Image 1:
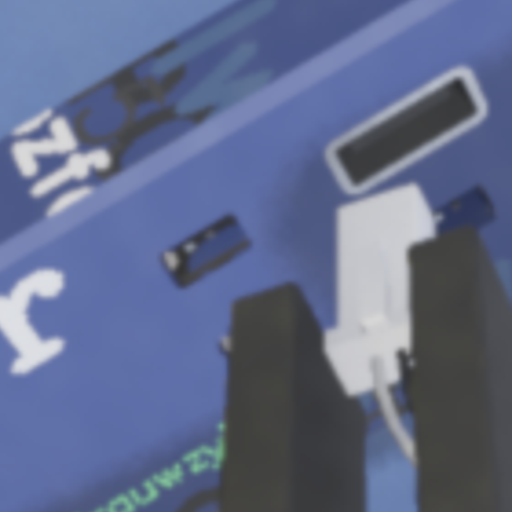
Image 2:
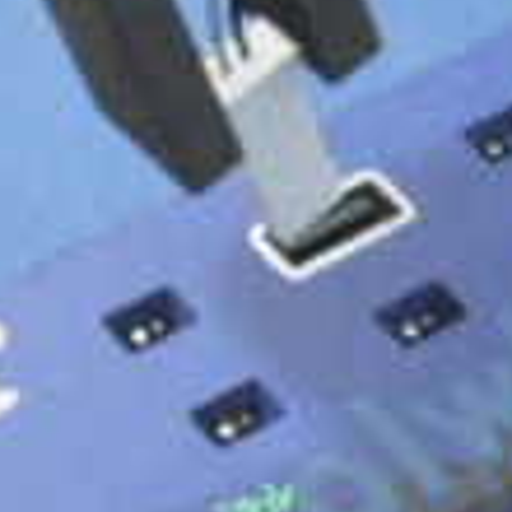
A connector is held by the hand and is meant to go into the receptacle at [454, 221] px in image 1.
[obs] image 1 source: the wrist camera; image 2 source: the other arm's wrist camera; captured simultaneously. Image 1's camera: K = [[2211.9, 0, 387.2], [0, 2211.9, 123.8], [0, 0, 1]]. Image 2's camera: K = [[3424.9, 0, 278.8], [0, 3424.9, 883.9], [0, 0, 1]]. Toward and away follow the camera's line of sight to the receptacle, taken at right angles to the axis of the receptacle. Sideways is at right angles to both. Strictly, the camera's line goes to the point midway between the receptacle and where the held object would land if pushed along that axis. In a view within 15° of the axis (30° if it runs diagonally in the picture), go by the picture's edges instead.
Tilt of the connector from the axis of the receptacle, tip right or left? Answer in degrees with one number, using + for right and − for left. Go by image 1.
18
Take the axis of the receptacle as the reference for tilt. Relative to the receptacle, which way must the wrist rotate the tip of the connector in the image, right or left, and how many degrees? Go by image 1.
Left, 18 degrees
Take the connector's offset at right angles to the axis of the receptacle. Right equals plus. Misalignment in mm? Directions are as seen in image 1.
-4.5 mm
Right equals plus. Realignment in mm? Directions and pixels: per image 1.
4.5 mm
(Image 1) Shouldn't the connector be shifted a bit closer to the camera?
No
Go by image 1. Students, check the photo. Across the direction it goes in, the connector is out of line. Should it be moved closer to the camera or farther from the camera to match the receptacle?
Farther
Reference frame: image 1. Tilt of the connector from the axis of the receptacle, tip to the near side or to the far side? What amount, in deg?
far side, 12 deg
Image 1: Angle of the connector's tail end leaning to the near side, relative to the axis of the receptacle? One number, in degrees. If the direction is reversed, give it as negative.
12
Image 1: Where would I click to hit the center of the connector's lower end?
(385, 214)
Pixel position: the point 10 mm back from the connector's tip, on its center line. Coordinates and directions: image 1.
(387, 290)
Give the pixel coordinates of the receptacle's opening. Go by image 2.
(421, 313)
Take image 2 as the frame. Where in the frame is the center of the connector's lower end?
(299, 208)
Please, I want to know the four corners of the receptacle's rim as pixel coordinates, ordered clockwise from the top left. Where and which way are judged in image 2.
(369, 313), (436, 277), (472, 314), (405, 350)
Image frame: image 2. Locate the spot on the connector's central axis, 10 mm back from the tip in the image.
(265, 131)
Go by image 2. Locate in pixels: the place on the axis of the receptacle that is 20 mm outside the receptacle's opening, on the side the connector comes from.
(452, 146)
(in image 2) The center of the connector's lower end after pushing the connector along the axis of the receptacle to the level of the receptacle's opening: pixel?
(292, 257)
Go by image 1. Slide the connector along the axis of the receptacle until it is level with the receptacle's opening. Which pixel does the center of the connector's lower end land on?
(358, 172)
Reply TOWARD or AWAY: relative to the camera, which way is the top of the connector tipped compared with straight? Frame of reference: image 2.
TOWARD
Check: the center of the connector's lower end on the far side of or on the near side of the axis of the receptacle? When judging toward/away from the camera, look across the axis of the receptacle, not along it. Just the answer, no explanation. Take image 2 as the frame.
far side
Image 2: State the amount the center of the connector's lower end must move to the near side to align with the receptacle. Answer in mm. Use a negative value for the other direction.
4.0
